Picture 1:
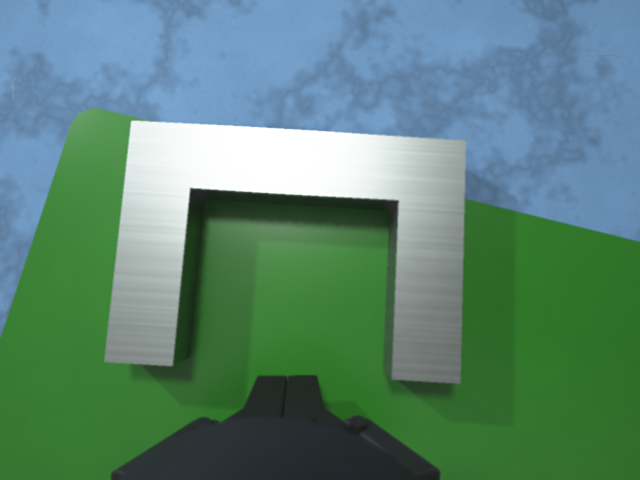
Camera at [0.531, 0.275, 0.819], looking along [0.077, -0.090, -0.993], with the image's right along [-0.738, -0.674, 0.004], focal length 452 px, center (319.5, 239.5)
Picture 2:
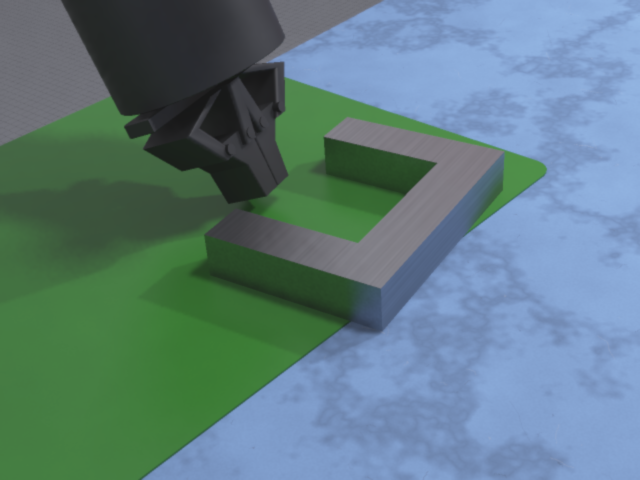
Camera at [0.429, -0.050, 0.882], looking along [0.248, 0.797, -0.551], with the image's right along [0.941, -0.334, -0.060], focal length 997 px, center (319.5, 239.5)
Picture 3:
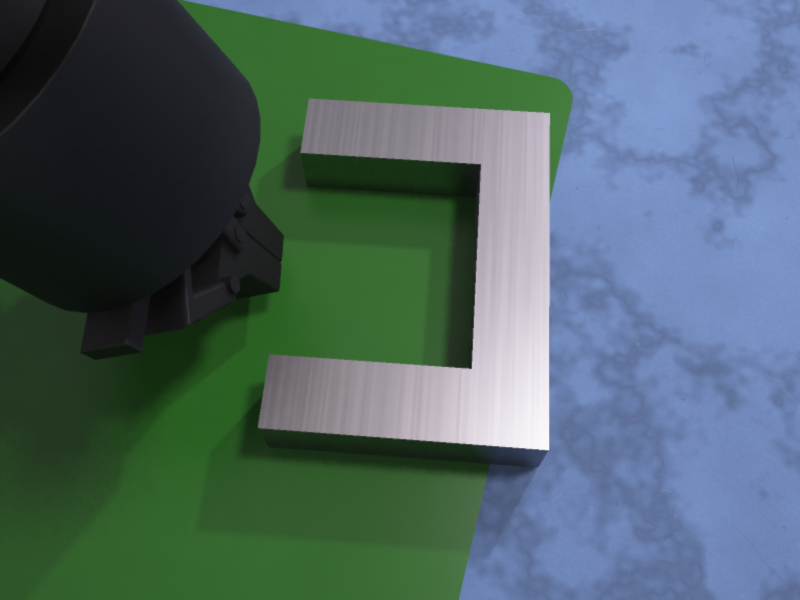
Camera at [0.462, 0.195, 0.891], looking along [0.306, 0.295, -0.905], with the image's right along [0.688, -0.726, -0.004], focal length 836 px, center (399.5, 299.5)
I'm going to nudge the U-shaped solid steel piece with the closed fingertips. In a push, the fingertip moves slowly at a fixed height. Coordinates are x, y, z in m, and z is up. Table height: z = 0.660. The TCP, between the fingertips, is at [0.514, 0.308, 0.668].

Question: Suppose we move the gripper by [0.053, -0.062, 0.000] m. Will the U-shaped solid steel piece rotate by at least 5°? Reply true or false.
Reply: false

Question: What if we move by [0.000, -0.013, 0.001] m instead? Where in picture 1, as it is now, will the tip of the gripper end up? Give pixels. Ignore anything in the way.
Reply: [315, 374]
